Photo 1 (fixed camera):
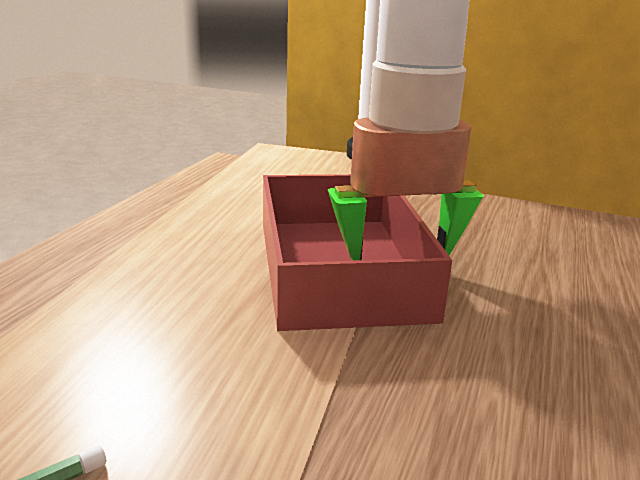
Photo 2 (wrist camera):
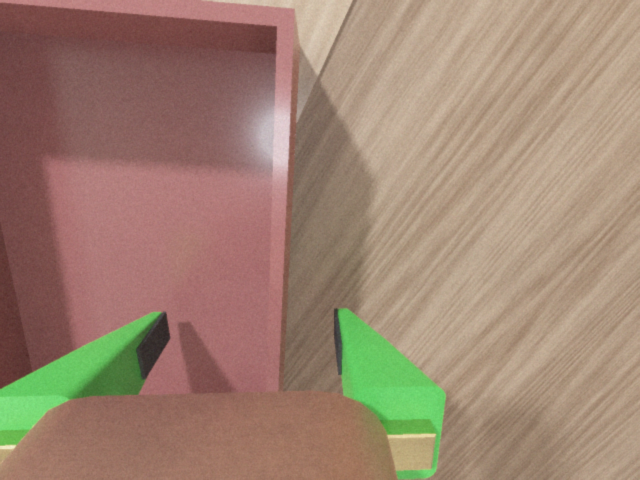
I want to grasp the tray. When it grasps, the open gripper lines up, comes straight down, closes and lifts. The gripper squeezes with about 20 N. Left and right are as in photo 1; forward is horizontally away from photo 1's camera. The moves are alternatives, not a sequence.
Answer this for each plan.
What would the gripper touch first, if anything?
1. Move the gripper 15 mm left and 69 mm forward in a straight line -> Nothing
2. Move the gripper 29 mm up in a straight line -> Nothing
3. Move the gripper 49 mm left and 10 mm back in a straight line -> The tray
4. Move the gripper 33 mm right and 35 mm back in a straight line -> Nothing
